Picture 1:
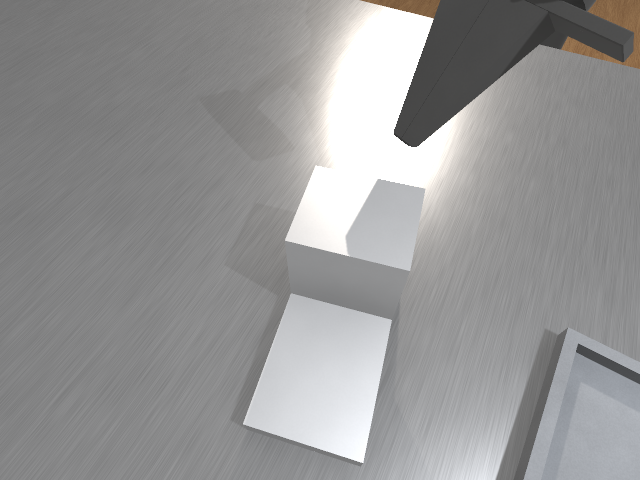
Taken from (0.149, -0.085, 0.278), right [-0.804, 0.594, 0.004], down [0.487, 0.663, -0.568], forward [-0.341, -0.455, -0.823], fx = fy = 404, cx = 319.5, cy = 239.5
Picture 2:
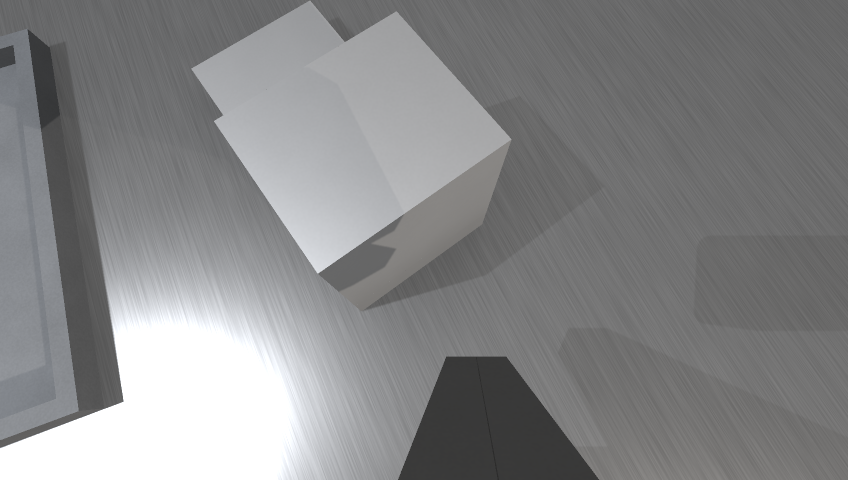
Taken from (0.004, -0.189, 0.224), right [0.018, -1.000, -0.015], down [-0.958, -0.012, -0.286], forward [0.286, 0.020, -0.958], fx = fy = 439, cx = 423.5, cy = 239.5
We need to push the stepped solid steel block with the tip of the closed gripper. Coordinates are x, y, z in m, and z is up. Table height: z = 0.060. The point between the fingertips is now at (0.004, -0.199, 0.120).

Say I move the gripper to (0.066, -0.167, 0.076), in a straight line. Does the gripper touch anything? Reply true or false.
true

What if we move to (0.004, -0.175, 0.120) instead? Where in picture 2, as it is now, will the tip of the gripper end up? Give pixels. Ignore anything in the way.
(370, 370)

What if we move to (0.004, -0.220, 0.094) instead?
(542, 371)

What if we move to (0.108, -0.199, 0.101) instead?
(464, 47)
